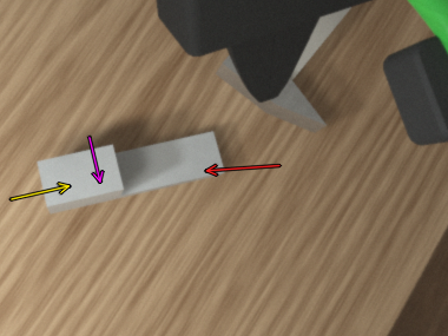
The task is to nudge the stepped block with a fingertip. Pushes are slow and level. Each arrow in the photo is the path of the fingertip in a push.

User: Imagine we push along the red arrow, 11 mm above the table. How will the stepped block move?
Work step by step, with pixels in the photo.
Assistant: The push goes from [279, 165] to [206, 170].
In the photo, it goes mostly left.
The center of mass is at [106, 175].
The push's line passes through the center of mass.
Pushing left, through the center of mass, slides it with almost no turn.
Answer: It slides along with almost no turn.
